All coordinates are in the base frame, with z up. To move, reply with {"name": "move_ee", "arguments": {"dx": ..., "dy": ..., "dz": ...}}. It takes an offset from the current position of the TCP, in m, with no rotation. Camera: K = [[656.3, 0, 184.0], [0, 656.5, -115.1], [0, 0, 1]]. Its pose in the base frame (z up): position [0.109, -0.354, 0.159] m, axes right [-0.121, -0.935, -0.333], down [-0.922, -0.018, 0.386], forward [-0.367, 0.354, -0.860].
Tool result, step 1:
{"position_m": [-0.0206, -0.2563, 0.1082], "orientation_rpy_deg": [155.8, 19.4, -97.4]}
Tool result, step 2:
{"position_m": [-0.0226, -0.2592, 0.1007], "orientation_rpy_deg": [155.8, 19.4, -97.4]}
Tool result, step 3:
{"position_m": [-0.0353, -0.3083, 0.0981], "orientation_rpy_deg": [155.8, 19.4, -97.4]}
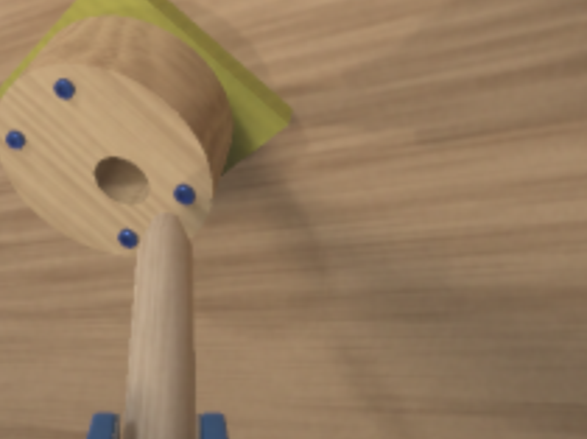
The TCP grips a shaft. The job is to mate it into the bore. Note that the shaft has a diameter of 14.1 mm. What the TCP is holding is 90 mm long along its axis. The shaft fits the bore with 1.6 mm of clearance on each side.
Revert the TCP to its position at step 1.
{"name": "move_ee", "arguments": {"dx": 0.0147, "dy": 0.0520, "dz": 0.0101}}

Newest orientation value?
[155.8, 19.4, -97.4]

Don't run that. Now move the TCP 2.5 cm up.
{"name": "move_ee", "arguments": {"dx": 0.0000, "dy": 0.0000, "dz": 0.0250}}
